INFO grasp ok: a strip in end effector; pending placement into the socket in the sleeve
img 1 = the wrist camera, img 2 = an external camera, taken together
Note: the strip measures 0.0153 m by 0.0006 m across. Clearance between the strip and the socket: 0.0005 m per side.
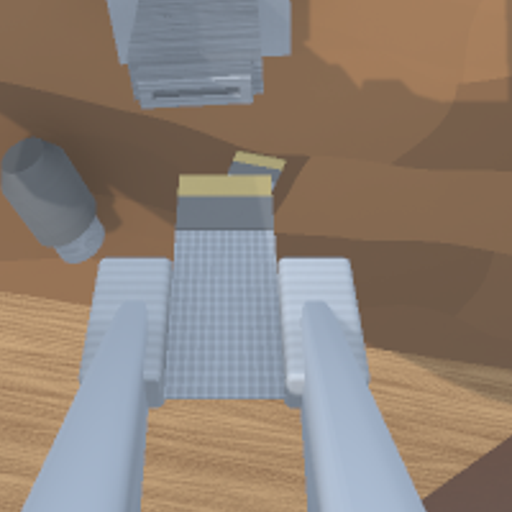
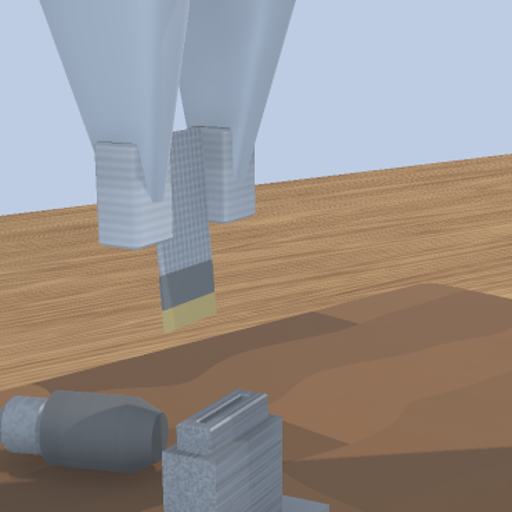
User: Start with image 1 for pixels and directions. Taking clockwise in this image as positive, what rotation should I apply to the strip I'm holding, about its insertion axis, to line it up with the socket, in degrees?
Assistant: -4.1°
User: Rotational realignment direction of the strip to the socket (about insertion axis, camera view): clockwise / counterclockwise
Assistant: counterclockwise
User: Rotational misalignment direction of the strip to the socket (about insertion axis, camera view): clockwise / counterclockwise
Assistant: clockwise
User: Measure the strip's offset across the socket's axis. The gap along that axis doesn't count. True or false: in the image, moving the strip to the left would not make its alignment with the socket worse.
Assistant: True
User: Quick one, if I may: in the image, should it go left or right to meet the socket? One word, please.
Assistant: left
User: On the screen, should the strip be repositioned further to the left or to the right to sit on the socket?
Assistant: It should be repositioned further to the left.
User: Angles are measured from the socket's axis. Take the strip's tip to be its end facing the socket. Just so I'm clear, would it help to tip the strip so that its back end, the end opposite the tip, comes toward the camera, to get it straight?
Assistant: Yes
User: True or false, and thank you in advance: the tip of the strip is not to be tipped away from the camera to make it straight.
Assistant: False
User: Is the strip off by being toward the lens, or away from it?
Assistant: Away from the lens, 3 mm.
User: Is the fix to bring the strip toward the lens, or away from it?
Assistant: Toward the lens, 3 mm.
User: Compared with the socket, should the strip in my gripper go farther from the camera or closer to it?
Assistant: It should go closer to the camera.
